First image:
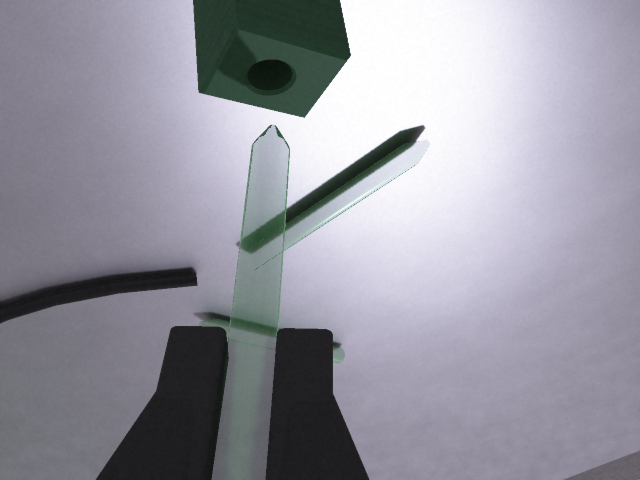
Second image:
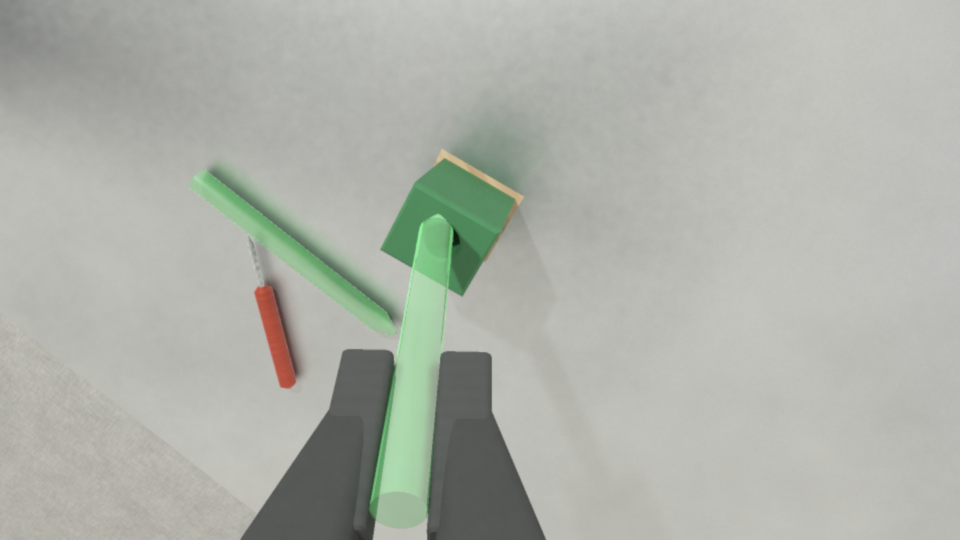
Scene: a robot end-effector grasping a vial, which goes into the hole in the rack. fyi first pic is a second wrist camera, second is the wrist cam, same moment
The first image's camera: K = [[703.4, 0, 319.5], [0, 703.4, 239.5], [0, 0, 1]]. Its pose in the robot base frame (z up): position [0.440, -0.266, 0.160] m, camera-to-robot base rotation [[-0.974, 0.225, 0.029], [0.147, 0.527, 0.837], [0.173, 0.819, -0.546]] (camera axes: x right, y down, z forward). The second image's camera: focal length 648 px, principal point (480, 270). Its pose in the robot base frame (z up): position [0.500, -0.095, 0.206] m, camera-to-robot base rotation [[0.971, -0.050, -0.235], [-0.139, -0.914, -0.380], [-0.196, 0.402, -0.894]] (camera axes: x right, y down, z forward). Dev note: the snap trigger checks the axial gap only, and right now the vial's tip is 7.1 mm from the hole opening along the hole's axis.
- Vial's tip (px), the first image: (272, 128)
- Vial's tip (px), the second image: (438, 217)
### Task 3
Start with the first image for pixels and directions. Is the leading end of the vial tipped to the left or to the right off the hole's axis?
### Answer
Right
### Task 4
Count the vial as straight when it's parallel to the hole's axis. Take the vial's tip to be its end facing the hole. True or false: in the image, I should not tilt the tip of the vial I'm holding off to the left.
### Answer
False
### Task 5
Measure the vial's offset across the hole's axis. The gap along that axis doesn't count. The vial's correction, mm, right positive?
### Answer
0.8 mm
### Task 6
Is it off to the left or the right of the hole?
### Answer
left
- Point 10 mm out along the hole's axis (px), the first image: (274, 113)
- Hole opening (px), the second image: (441, 241)
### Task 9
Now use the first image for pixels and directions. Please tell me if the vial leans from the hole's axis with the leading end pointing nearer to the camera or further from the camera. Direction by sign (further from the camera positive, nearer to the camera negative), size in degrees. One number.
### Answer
14
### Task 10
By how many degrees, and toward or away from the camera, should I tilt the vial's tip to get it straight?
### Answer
14 degrees, toward the camera.
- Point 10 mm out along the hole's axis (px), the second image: (433, 252)
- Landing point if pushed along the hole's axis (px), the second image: (443, 211)
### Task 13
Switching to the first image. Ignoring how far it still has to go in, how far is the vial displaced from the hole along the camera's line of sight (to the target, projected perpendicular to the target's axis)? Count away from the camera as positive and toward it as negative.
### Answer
+8.8 mm
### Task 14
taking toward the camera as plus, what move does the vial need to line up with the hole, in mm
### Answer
+8.8 mm
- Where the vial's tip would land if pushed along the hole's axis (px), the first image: (269, 104)
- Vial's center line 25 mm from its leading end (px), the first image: (265, 205)
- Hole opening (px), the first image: (270, 78)
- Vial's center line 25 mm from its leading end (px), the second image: (431, 269)
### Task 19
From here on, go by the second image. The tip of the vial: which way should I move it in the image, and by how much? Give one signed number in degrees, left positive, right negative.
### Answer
-8°
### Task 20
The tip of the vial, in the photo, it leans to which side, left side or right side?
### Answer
left
